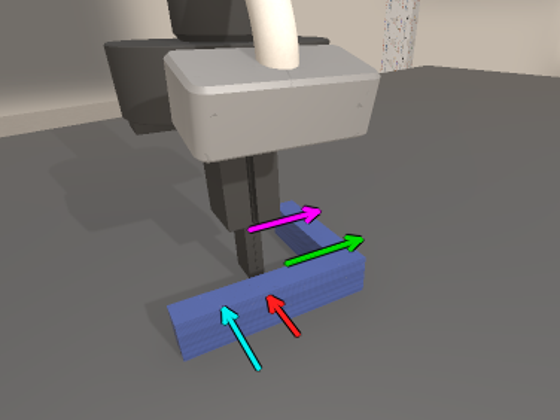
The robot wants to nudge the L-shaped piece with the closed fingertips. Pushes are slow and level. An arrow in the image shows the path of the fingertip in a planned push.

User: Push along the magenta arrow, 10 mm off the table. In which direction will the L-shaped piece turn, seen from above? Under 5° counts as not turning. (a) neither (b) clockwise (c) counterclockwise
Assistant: b
